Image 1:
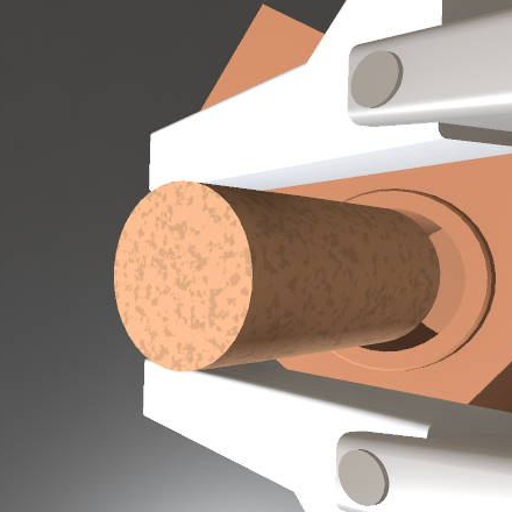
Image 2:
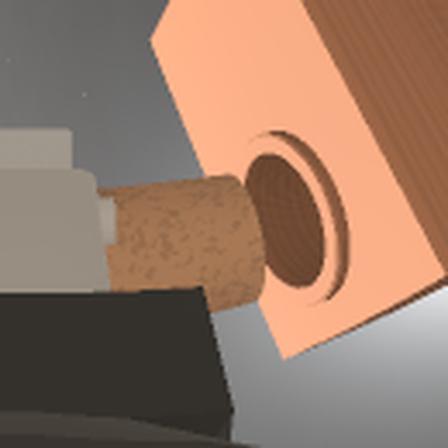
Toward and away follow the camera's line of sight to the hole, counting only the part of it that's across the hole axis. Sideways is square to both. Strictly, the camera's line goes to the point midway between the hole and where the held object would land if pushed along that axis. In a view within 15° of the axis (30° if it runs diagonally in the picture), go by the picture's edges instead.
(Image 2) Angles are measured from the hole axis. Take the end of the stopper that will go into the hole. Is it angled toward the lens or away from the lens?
Toward the lens
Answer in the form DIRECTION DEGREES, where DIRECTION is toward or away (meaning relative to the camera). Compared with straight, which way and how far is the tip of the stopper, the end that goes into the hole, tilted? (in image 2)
toward 8
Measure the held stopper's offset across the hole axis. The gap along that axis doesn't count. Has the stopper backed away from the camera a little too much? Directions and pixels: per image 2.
No
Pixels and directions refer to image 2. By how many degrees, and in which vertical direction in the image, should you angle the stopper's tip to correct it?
6° up
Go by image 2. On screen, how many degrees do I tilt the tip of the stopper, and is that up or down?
6°, up
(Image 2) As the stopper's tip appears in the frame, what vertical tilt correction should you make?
Tip tilted up
